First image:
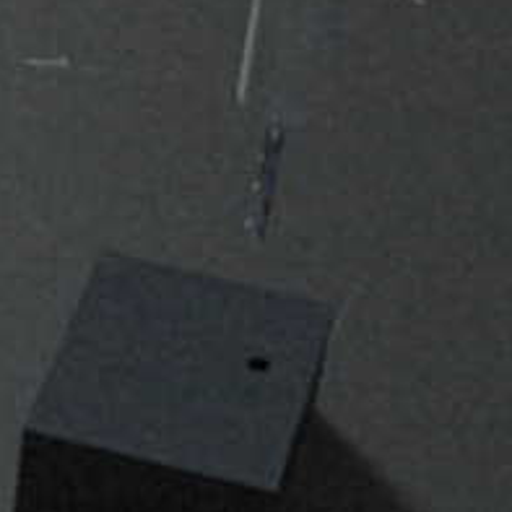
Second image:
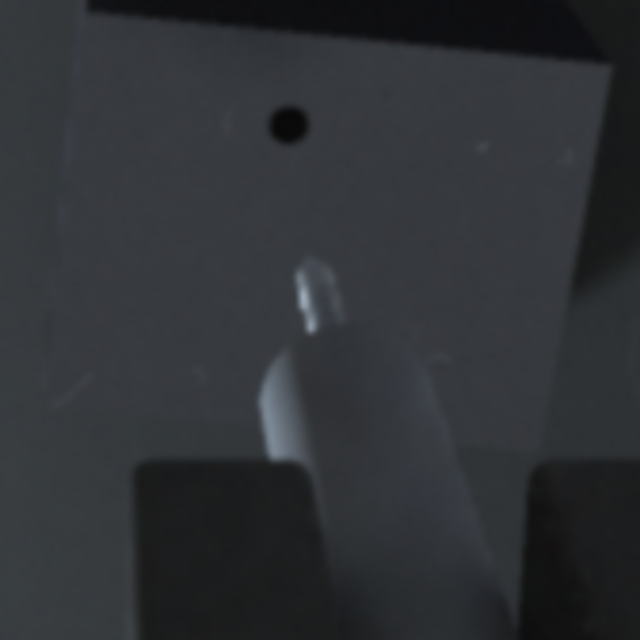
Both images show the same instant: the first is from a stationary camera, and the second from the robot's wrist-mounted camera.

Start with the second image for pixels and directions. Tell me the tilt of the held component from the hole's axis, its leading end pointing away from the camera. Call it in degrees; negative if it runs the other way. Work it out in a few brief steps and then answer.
If it were straight, the held component would be seen about 23° from end-on
It's seen about 23° from end-on
Its tail end leans 23 - 23 = 0°
Answer: 0
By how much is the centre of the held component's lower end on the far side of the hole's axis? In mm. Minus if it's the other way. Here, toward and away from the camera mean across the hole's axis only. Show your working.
The second image: leading end at (309, 257), hole at (288, 125)
The first image: leading end at (254, 247), hole at (258, 364)
Let g be the gap along the axis, d the offset away from the second image's camera, and s the offset to the right in the second image
s ≈ -0.8 mm
In the second image it looks 8.9 mm out along the axis: 0.34 g + 0.94 d + 0.01 s = 8.9
In the first image it looks 14.0 mm out along the axis: 0.78 g - 0.16 d - 0.6 s = 14.0
Solving: g = 17.9 mm, d = 3.0 mm
Answer: +3.0
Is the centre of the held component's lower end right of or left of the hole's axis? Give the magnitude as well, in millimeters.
left, 0.8 mm
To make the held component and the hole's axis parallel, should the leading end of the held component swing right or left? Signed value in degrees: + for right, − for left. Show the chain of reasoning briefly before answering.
Leading end at (309, 257)
30 mm back along its center line: (364, 467)
If it were straight, that would be at (360, 468)
The difference has a component of 3.6 px right
At about 18.41 px/mm, that's 3.6 / 18.41 = 0.2 mm
Its tail end leans asin(0.2 / 30) = 0° that way
Answer: 0
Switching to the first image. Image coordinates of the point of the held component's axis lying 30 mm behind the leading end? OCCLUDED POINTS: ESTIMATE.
(290, 40)
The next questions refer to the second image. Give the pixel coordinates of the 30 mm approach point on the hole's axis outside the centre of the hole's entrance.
(330, 286)
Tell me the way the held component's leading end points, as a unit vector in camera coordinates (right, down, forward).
[-0.01, -0.32, 0.95]
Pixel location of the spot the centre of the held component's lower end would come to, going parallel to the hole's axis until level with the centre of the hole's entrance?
(287, 164)
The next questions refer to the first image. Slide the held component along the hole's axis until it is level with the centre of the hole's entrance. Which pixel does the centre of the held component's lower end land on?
(234, 359)
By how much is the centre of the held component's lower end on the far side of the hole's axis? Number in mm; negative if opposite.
0.0
